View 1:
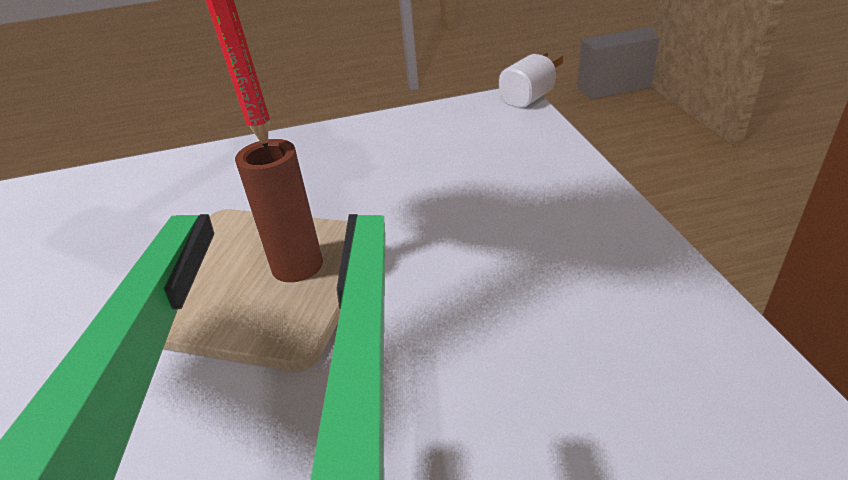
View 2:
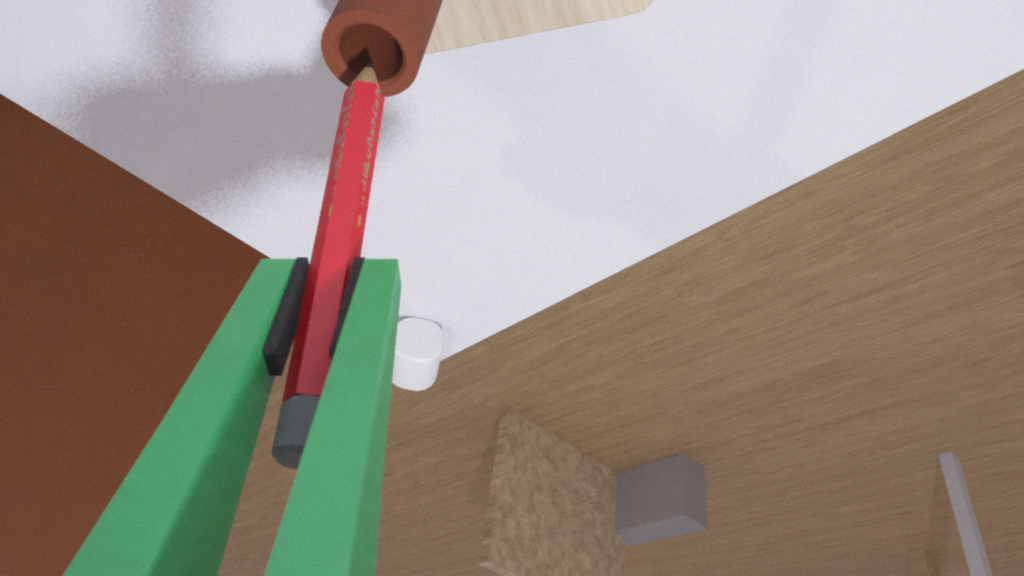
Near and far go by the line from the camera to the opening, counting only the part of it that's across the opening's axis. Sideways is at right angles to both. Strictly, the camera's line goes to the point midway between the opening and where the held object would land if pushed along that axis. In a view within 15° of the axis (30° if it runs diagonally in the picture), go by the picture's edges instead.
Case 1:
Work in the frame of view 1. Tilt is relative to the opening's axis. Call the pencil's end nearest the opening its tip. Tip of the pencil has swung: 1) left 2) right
2
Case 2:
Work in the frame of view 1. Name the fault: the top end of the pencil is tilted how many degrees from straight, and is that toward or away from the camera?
8 degrees away from the camera
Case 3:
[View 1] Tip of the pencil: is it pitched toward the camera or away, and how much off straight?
Toward, 8°
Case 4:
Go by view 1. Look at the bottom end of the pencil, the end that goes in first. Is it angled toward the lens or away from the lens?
toward
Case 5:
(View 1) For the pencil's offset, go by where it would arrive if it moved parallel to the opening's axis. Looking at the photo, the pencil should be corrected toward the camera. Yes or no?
Yes
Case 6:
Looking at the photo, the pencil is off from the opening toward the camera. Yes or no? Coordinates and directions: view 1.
No
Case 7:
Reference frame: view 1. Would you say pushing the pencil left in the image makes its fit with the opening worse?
No
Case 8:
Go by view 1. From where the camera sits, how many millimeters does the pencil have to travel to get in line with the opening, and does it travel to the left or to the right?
1 mm, to the left
